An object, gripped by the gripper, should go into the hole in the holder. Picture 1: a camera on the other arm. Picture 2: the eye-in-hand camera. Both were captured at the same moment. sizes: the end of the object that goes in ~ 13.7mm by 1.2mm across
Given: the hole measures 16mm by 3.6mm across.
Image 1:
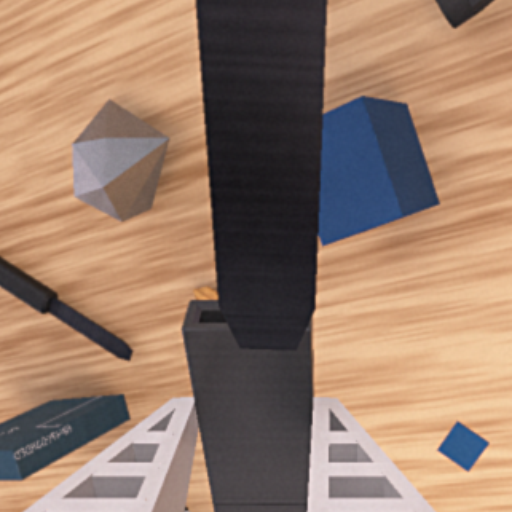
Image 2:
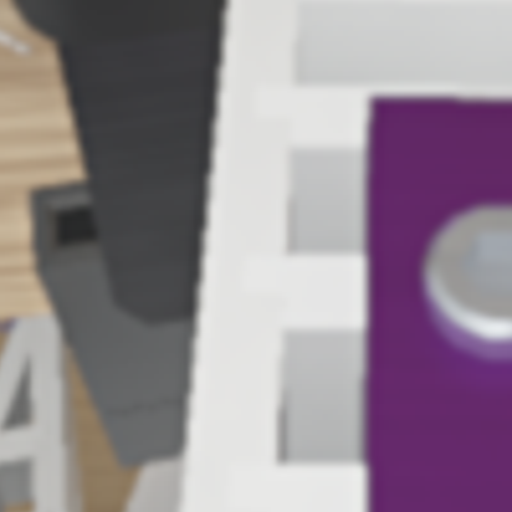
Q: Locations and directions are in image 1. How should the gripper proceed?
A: Swing the object's rear end 3 degrees to the left, pivoting on its tip. Shift the object 2.6 mm to the left and 11.8 mm further from the camera. Then push it straight in.

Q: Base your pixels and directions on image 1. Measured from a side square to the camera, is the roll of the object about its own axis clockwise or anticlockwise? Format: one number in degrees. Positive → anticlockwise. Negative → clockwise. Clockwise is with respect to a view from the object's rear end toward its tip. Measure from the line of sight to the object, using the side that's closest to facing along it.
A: -5
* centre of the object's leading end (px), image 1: (268, 348)
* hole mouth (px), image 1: (248, 313)
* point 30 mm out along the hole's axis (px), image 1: (230, 135)
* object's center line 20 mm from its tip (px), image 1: (266, 230)
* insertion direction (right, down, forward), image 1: [0.00, 0.78, 0.63]
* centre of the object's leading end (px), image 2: (194, 315)
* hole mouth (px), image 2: (139, 210)
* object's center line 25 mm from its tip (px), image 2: (179, 214)
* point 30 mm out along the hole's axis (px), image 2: (97, 78)
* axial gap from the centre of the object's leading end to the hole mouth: 1.9 mm
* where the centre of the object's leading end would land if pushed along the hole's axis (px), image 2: (196, 322)
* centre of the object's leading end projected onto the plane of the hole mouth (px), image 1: (268, 358)
